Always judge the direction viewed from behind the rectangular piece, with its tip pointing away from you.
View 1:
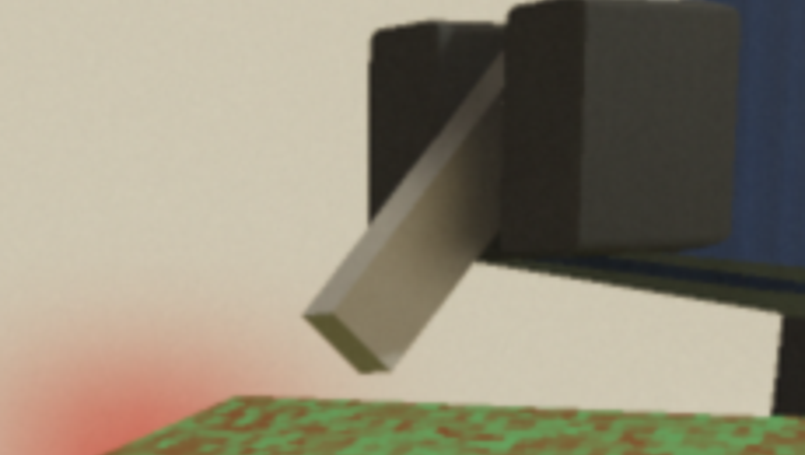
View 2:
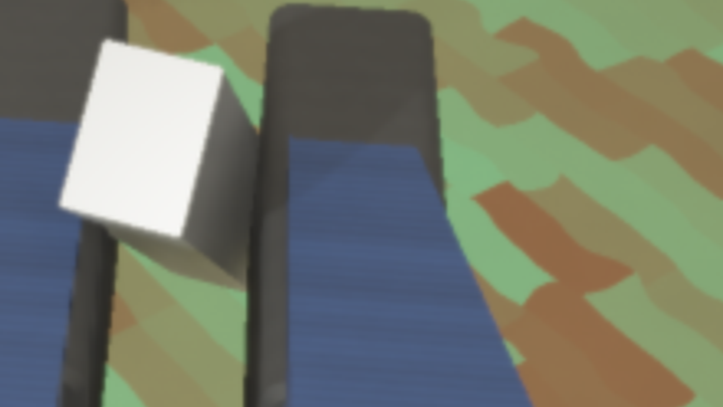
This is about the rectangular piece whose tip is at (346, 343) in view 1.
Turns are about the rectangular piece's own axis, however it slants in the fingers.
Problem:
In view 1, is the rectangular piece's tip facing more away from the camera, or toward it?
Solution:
toward
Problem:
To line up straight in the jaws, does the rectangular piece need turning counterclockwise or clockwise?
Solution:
counterclockwise
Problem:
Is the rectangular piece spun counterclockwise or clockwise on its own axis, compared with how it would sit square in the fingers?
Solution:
clockwise
